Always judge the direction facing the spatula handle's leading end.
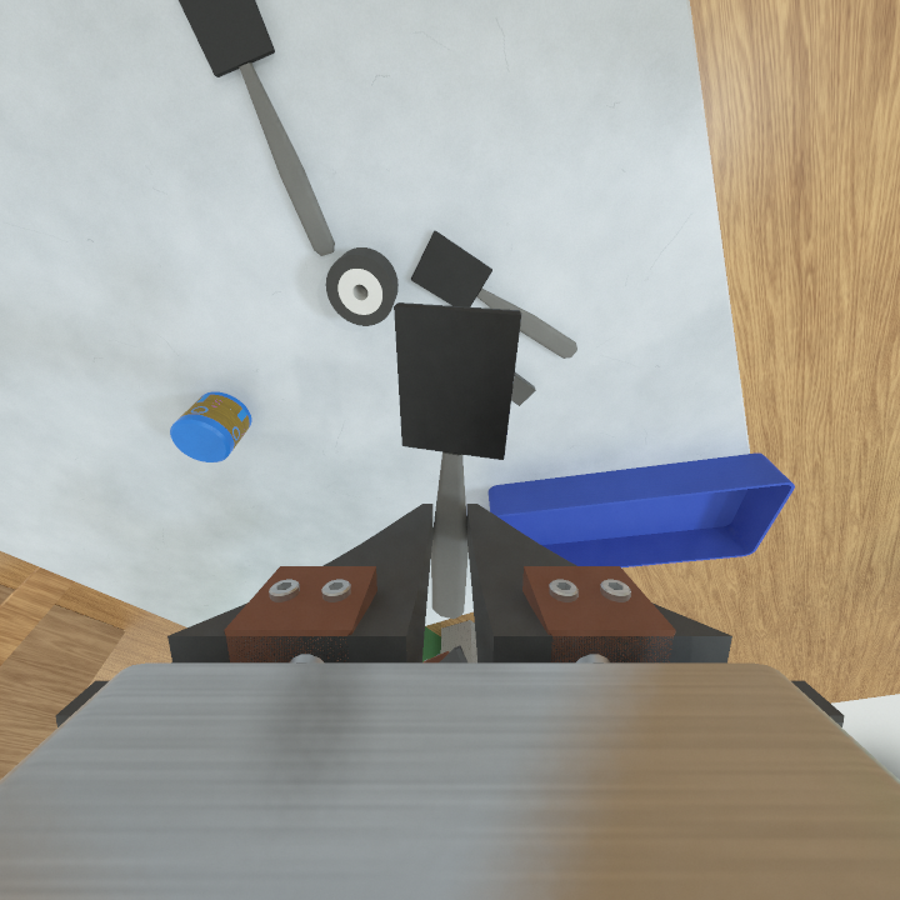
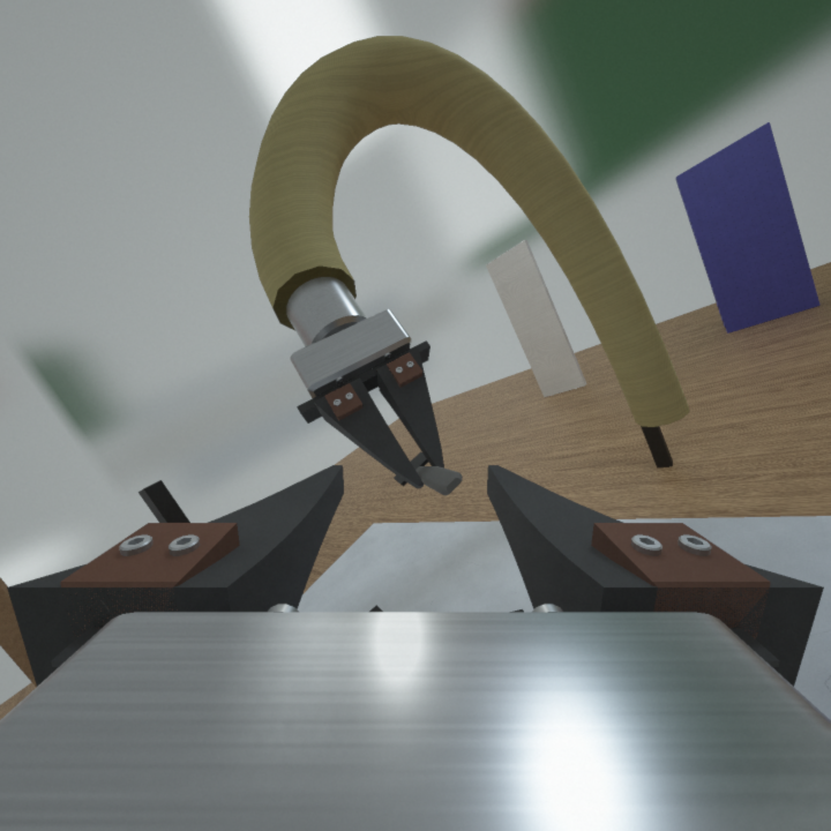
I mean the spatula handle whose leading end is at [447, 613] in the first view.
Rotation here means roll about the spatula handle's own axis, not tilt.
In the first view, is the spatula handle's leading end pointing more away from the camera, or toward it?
Away

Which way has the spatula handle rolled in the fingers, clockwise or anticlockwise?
Anticlockwise
